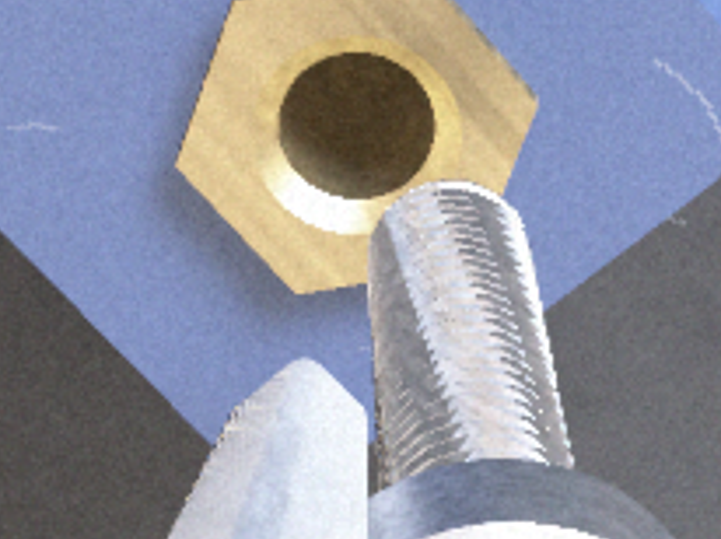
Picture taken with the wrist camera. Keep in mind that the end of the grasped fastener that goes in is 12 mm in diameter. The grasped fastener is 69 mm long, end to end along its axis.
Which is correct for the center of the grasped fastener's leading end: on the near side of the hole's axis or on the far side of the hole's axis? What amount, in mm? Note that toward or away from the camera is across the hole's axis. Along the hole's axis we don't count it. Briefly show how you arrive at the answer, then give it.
Tip at (448, 254), hole at (356, 135)
Gap along the axis ≈ 18.0 mm
Pushed straight in, it lands at (444, 163)
Its miss has a component of 28.7 px to the far side
Scale that way ≈ 12.04 px/mm
Offset = 28.7 / 12.04 = 2.4 mm
Answer: 2.4 mm to the far side
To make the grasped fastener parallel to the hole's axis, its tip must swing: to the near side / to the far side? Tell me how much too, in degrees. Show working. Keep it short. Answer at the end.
Tip at (448, 254)
30 mm back along its center line: (468, 421)
If it were straight, that would be at (457, 440)
The difference has a component of 18.6 px to the near side
At about 14.25 px/mm, that's 18.6 / 14.25 = 1.3 mm
Its rear end leans asin(1.3 / 30) = 2° that way, so its tip points to the far side
Answer: 2° to the near side
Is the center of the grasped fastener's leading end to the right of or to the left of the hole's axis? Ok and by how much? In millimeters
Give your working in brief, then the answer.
Tip at (448, 254), hole at (356, 135)
Gap along the axis ≈ 18.0 mm
Pushed straight in, it lands at (444, 163)
Its miss has a component of 87.6 px right
Scale that way ≈ 12.87 px/mm
Offset = 87.6 / 12.87 = 6.8 mm
Answer: 6.8 mm right
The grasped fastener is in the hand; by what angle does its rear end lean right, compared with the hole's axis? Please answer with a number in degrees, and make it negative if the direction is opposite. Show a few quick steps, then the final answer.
Tip at (448, 254)
30 mm back along its center line: (468, 421)
If it were straight, that would be at (457, 440)
The difference has a component of 11.0 px right
At about 15.92 px/mm, that's 11.0 / 15.92 = 0.7 mm
Its rear end leans asin(0.7 / 30) = 1° that way, so its tip points left
Answer: 1
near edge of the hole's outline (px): (355, 60)
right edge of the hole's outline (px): (435, 135)
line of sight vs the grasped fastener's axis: 21°
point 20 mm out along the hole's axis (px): (353, 235)
